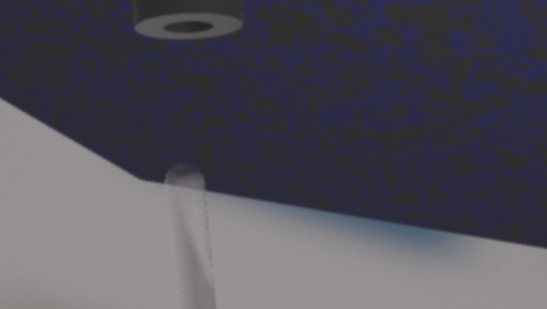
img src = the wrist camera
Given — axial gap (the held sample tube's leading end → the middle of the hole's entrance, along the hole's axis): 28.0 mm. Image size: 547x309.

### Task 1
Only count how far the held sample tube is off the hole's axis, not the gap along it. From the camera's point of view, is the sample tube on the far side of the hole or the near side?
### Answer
The far side
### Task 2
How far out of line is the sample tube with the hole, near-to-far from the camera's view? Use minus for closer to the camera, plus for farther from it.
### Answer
+3.6 mm
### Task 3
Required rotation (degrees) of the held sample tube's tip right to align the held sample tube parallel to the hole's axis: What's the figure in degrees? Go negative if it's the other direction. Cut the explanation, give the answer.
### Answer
+3
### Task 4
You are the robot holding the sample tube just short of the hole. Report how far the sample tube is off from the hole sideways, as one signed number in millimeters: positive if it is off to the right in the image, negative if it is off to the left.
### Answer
-2.6 mm
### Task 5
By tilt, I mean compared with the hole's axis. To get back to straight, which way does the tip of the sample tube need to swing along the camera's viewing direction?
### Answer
Away from the camera
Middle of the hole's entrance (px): [188, 27]
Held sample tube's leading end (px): [182, 163]
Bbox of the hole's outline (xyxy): [163, 21, 214, 32]
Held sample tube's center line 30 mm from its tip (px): [196, 291]
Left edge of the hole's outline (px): [163, 28]
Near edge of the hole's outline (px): [188, 21]
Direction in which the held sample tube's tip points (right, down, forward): [-0.09, -0.96, -0.27]
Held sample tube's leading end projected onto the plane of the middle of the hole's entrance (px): [176, 31]
